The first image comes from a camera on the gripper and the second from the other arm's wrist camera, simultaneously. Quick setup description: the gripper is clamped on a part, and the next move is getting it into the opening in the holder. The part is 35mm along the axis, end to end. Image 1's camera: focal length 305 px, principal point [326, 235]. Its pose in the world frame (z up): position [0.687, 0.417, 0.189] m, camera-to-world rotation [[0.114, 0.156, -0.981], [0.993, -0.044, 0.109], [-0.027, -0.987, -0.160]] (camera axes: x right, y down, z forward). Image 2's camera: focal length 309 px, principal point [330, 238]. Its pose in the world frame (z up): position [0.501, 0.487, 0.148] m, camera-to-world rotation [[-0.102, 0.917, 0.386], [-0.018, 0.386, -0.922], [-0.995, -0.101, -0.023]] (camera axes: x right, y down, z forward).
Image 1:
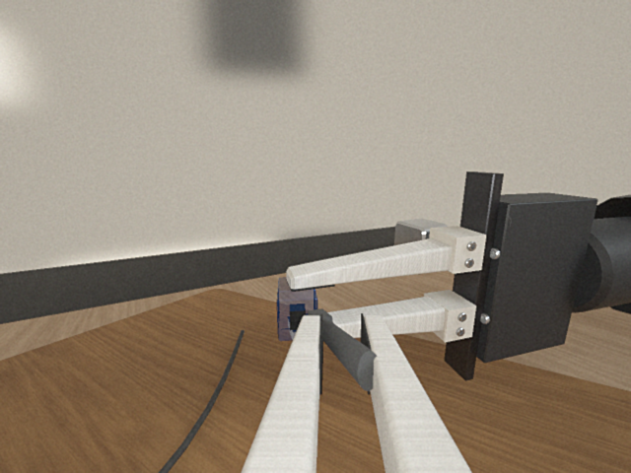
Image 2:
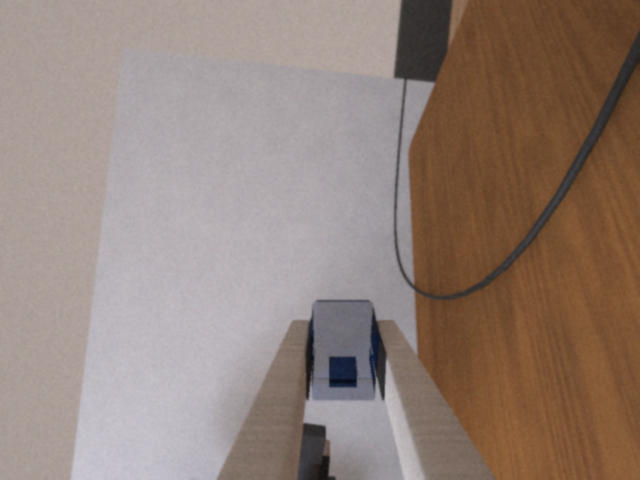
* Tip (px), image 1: [315, 319]
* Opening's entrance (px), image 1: [297, 320]
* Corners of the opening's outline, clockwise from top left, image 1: [289, 311], [305, 310], [305, 329], [290, 330]
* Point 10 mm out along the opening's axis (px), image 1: [298, 335]
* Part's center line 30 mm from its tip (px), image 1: [357, 360]
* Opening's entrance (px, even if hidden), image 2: [342, 379]
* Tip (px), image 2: [314, 430]
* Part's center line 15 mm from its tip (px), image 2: [306, 473]
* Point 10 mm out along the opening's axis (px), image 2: [342, 402]
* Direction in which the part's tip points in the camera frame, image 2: [0.17, -0.98, -0.12]
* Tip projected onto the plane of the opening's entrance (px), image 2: [313, 394]
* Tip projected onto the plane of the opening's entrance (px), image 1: [312, 299]
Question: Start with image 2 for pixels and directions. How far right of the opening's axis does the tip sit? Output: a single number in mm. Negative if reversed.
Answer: -8.5
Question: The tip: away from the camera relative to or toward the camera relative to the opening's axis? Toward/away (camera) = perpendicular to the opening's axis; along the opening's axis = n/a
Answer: Toward
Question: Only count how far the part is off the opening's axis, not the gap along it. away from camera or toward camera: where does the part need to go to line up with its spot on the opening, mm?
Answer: away from camera, 5.5 mm
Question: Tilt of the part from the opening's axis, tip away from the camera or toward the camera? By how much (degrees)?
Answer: Away, 15 deg
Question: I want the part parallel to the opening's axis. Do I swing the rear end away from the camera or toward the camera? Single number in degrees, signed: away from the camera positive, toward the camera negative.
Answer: 15
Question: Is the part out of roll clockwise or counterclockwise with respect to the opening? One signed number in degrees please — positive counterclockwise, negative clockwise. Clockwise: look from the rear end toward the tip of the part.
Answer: 0
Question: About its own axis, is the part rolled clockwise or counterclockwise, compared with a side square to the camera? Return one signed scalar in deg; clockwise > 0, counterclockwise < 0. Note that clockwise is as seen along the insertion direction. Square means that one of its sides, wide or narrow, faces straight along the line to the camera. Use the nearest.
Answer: 7
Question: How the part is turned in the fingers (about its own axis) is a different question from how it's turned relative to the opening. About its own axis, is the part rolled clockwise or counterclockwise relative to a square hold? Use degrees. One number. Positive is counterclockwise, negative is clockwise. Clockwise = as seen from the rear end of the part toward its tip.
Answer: 2
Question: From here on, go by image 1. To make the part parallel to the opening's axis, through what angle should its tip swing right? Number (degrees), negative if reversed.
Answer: 16
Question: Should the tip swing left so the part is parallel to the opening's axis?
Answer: No
